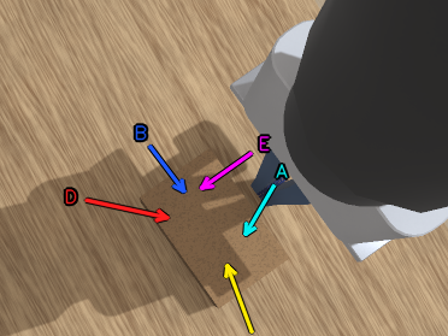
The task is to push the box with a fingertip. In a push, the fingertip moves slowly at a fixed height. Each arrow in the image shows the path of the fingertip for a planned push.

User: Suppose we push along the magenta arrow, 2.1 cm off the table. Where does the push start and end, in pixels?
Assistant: From (250, 153) to (202, 187)

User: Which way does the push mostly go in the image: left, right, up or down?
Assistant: left

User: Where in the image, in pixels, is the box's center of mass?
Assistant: (211, 229)

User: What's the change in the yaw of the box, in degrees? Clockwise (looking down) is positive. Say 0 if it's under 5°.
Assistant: -19
